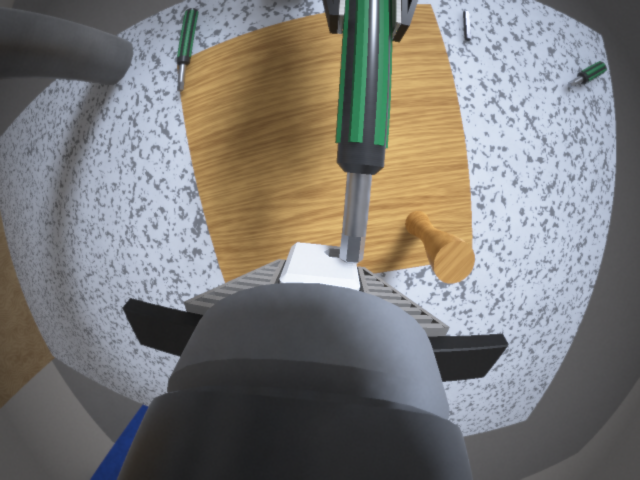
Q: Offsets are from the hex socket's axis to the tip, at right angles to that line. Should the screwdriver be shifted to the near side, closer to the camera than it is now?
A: No
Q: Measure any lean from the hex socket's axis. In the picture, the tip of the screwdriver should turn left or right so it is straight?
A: left
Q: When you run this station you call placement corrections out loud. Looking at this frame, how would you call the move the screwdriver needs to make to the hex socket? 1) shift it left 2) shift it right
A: 1
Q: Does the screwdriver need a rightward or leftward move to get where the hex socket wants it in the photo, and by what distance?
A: Leftward, 6.3 mm
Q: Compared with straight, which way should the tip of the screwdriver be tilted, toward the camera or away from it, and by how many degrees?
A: Away from the camera, 6.4°
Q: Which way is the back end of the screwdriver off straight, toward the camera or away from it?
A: Away from the camera, by 6.4°.
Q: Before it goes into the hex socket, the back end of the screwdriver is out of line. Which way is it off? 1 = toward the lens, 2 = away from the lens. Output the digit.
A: 2
